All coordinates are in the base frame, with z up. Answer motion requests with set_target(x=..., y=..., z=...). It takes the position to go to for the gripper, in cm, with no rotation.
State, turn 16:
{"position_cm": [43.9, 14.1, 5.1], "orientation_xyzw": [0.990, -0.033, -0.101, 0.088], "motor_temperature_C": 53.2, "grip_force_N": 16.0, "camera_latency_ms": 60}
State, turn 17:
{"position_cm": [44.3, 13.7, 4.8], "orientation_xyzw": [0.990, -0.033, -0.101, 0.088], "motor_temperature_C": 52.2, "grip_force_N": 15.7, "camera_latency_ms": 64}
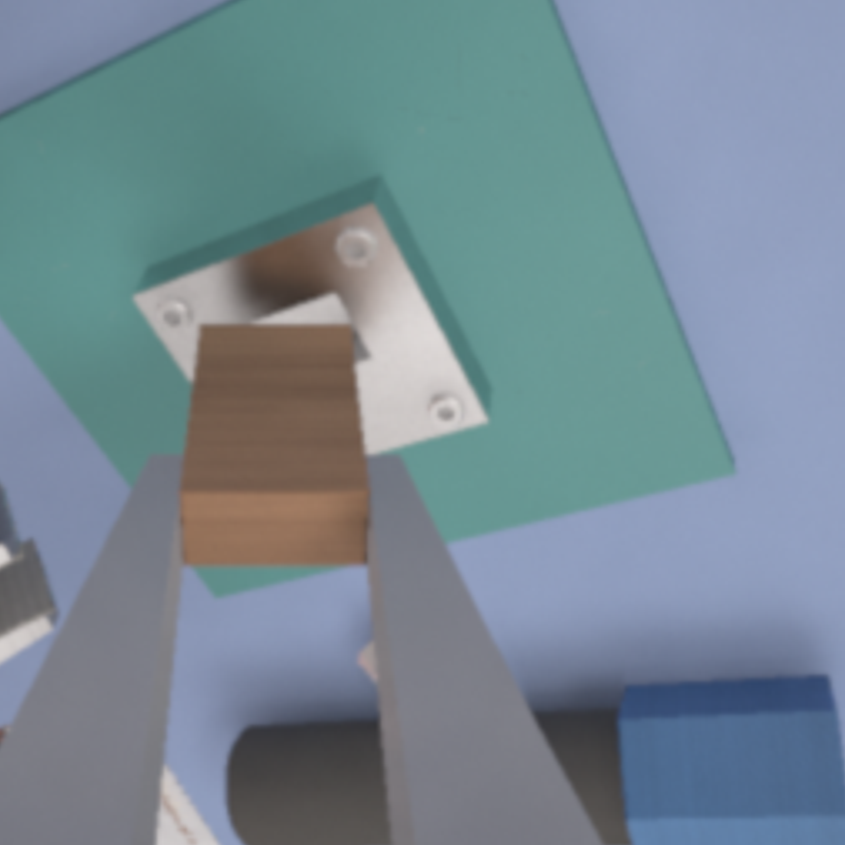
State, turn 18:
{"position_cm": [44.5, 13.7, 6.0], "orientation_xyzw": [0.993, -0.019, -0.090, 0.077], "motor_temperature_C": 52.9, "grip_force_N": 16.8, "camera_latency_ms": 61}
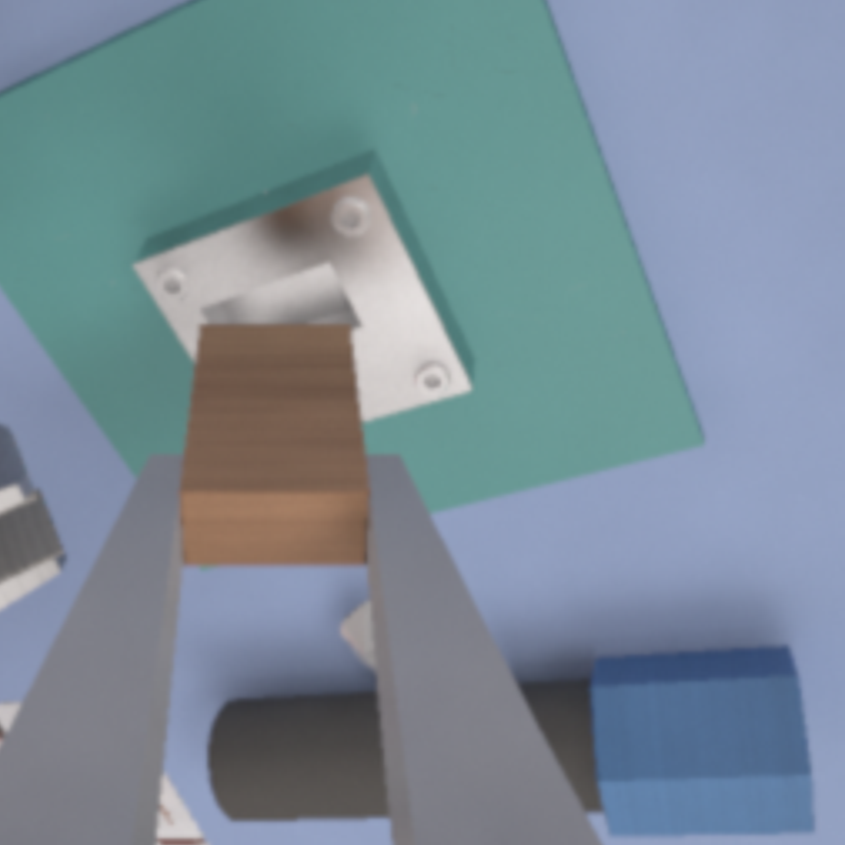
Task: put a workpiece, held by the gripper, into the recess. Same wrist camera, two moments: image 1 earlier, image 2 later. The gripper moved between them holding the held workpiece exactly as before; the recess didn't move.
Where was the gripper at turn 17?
[44.3, 13.7, 4.8]
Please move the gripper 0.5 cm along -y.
set_target(x=44.5, y=13.2, z=6.0)
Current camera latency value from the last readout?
61 ms
